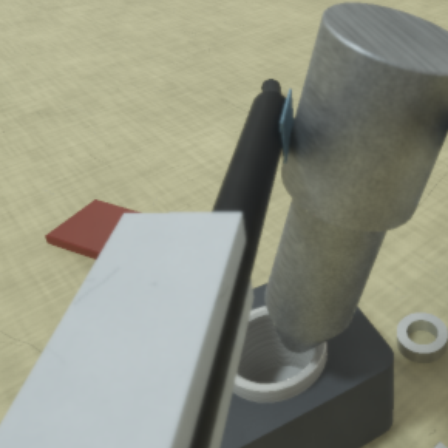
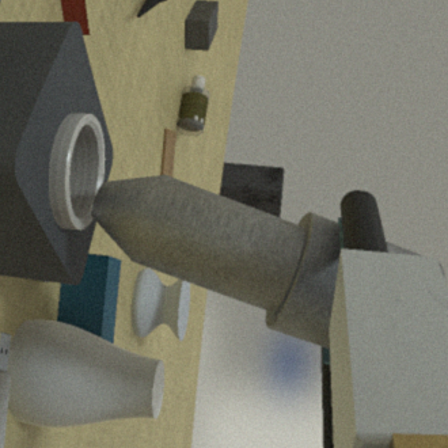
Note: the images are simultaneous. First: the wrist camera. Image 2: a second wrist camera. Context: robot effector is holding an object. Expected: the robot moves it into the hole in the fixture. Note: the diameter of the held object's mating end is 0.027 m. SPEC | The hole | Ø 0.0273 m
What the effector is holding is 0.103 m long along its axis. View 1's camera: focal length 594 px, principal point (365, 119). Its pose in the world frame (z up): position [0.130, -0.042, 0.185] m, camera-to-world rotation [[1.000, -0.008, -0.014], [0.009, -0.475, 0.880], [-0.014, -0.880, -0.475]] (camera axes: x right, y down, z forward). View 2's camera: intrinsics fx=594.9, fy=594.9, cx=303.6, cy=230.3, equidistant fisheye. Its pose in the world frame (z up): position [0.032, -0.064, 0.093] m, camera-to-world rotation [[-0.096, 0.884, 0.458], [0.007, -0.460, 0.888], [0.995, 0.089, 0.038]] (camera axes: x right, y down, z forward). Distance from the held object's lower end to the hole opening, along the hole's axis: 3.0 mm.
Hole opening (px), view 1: (272, 343)
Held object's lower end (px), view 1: (297, 338)
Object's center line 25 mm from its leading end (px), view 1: (317, 280)
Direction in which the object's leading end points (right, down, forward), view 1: [-0.28, 0.84, 0.46]
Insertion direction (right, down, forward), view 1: [0.01, 0.88, 0.48]
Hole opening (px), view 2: (87, 172)
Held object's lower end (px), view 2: (97, 198)
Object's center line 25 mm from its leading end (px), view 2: (177, 228)
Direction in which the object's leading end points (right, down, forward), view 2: [-0.92, -0.35, -0.17]
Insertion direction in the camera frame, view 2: [-1.00, -0.09, -0.04]
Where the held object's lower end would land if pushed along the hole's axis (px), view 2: (88, 198)
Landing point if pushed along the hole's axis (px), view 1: (297, 345)
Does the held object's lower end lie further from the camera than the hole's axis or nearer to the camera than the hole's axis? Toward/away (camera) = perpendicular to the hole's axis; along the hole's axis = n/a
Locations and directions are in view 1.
Nearer
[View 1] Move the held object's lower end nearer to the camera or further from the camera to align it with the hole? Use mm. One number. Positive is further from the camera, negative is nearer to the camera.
2
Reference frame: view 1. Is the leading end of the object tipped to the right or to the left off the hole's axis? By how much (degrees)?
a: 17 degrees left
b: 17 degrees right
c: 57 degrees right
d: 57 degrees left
a
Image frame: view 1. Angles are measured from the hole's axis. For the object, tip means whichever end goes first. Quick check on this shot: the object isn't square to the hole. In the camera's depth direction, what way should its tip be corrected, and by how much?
Toward the camera, 4°
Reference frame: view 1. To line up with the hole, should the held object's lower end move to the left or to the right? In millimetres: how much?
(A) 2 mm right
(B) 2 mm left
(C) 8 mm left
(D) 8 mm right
C
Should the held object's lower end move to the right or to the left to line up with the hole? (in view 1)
Left
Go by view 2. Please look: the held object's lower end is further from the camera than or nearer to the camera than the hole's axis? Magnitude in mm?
3 mm further
